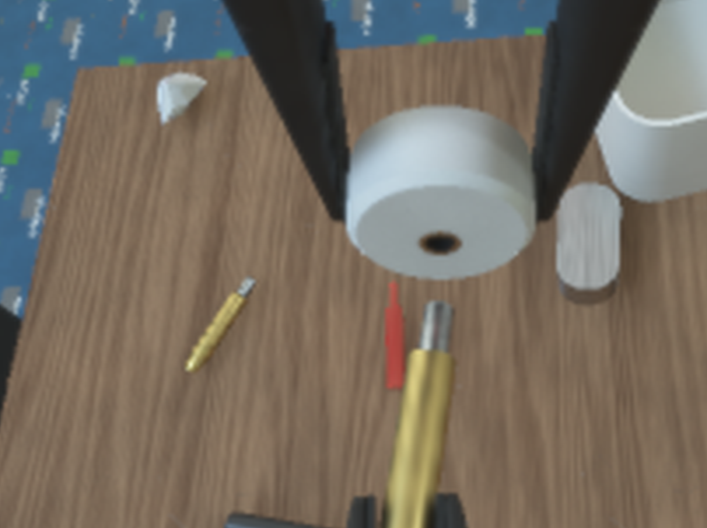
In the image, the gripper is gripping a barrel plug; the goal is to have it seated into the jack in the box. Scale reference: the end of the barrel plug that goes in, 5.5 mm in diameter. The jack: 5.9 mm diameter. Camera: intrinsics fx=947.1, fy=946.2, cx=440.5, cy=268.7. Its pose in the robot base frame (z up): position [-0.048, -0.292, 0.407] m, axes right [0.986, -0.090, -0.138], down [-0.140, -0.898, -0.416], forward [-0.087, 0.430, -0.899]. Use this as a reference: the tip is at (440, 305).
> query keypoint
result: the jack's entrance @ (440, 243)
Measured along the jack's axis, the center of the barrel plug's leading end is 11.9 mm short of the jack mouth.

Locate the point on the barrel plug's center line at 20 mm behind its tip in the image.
(425, 407)
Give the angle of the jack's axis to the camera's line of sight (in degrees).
57.2
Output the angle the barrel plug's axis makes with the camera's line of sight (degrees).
62.6
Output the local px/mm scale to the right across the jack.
5.4
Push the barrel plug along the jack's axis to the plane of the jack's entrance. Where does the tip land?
(440, 250)
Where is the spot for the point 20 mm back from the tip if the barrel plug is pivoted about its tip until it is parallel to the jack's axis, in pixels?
(440, 407)
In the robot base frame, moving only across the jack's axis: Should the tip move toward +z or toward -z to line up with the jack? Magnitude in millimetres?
2.3 mm +z
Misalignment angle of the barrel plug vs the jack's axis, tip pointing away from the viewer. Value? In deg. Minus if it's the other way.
-1.4
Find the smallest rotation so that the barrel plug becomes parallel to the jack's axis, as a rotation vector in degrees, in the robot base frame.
[0, 1, 8]
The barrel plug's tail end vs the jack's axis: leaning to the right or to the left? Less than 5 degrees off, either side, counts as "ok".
Left
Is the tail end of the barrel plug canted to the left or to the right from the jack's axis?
Left
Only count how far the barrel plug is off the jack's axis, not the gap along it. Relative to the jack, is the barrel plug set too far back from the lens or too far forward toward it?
Too far back from the lens, 2.3 mm.
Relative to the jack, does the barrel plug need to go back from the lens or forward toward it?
Forward toward the lens, 2.3 mm.
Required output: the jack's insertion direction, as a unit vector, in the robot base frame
[0.07, 0.99, -0.11]
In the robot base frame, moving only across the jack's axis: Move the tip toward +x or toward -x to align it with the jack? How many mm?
0.3 mm +x
